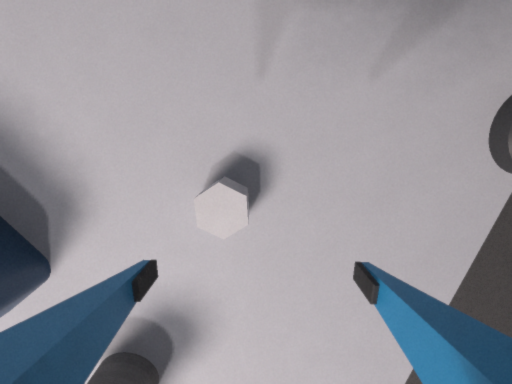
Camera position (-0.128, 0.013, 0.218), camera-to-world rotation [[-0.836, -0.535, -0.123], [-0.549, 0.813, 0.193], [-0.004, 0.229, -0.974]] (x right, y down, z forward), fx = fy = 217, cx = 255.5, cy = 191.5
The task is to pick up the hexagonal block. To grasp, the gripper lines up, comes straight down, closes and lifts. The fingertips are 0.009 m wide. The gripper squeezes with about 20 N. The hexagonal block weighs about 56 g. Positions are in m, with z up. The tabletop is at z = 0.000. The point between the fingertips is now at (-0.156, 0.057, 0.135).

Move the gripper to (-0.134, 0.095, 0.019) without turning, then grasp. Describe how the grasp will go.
It's held firmly, and lifts cleanly.

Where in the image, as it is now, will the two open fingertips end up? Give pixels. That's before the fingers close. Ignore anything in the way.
(172, 217) and (258, 217)

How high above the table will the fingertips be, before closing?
0.019 m

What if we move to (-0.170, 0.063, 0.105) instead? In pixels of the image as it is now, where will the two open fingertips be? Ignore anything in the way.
(197, 257) and (342, 259)

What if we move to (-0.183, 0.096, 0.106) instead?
(187, 311) and (325, 312)
